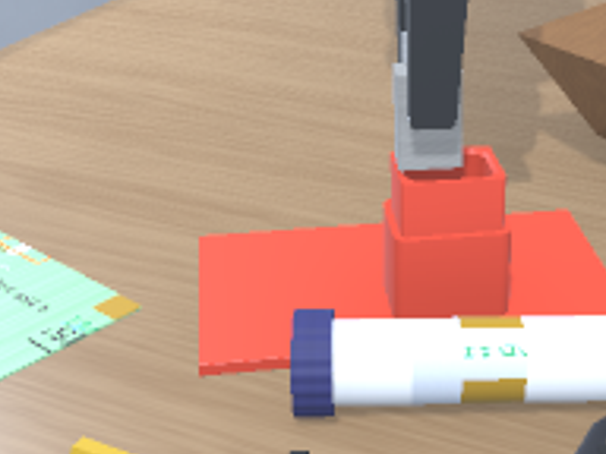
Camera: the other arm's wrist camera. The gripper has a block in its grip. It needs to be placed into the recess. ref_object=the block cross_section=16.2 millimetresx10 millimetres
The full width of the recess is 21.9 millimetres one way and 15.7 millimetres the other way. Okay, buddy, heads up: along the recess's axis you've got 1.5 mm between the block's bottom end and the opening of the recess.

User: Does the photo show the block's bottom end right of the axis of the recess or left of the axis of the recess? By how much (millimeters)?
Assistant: Left, 5 mm
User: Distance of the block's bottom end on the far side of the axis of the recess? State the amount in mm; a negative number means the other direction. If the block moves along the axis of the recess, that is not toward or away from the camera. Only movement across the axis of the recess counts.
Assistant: -1
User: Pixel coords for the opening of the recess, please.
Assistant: (447, 164)
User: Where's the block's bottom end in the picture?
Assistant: (428, 161)
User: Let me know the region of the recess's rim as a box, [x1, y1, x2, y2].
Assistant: [399, 149, 496, 180]
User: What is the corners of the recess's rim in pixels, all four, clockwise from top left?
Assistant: (399, 154), (482, 149), (496, 174), (409, 180)
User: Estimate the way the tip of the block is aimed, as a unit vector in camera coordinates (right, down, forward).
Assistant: [0.01, 0.92, 0.40]
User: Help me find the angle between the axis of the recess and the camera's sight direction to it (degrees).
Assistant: 65°
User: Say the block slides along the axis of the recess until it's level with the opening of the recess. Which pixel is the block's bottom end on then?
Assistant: (428, 166)
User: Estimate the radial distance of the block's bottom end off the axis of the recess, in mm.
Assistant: 5 mm
